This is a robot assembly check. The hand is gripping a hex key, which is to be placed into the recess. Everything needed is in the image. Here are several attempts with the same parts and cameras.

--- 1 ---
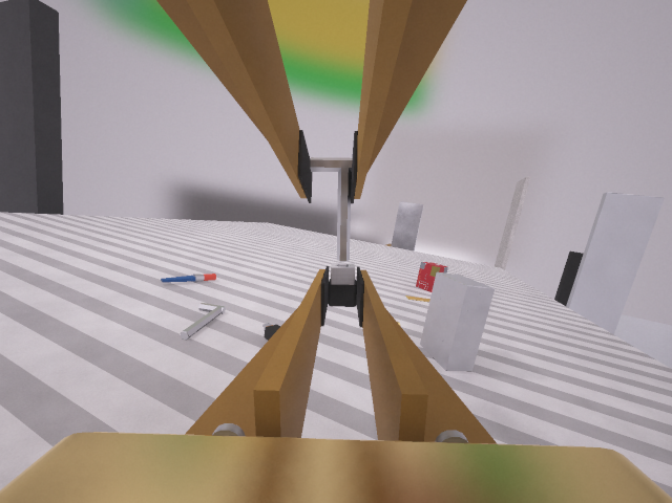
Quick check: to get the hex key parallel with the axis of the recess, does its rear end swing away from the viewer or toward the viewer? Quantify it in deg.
0 degrees

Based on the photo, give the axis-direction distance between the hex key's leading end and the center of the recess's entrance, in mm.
3 mm

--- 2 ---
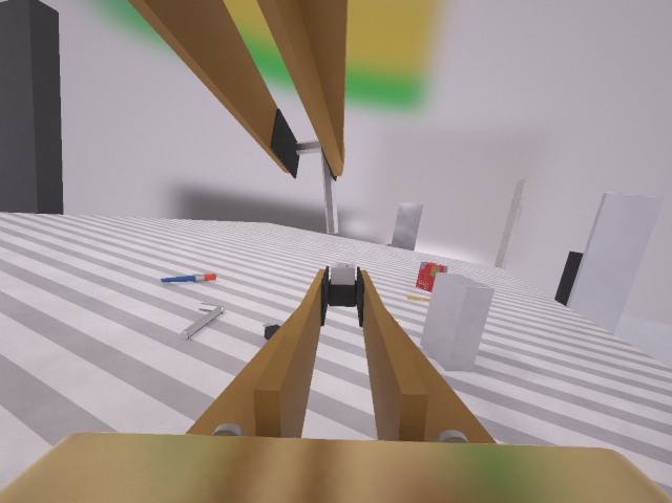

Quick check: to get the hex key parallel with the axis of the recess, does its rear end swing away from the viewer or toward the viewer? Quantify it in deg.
0 degrees

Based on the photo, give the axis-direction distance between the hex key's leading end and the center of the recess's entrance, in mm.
18 mm

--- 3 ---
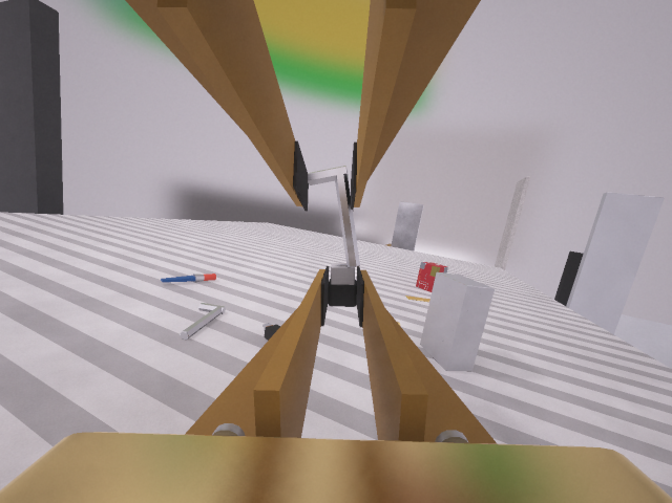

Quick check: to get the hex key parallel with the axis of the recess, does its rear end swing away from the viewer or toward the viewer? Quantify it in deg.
Toward, 12 degrees

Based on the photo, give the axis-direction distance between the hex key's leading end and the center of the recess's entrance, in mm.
1 mm

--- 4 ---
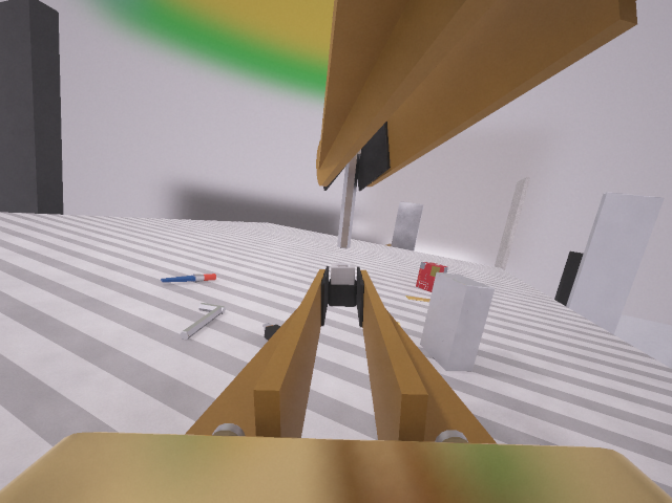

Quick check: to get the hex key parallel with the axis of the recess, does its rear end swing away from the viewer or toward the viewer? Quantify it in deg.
0 degrees

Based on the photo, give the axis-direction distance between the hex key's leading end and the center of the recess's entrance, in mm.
11 mm

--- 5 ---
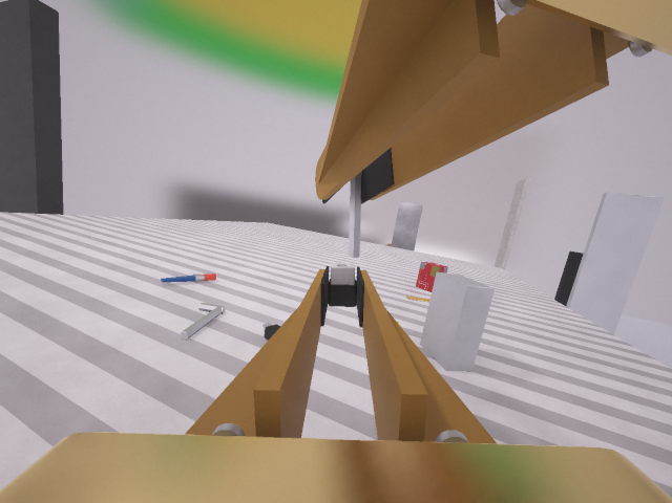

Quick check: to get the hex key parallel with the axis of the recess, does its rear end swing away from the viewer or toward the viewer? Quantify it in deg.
0 degrees

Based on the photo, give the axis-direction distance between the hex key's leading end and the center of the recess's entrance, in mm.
4 mm

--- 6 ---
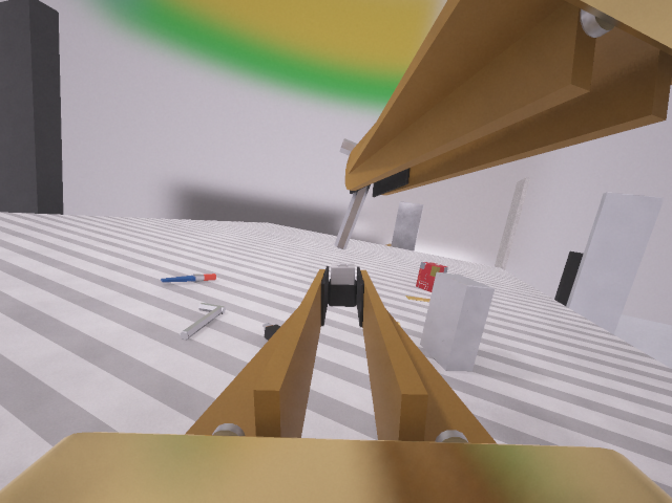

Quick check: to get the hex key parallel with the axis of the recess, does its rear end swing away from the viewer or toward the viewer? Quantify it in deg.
0 degrees

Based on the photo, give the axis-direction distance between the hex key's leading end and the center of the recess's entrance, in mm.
11 mm

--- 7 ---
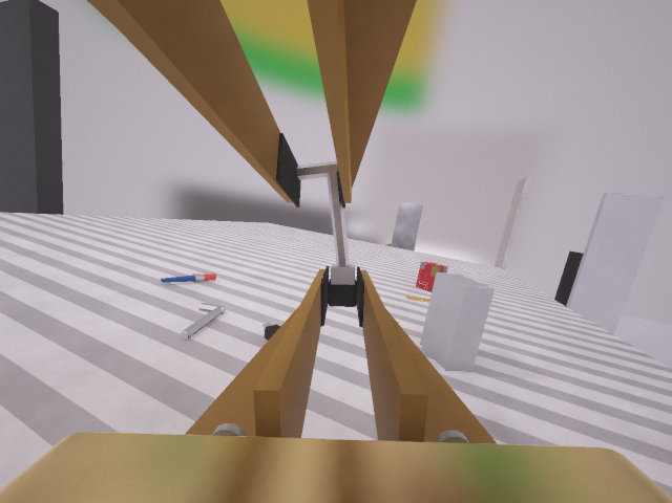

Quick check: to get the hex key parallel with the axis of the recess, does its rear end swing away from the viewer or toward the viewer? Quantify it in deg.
Away, 4 degrees

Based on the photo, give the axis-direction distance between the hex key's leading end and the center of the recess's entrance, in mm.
1 mm
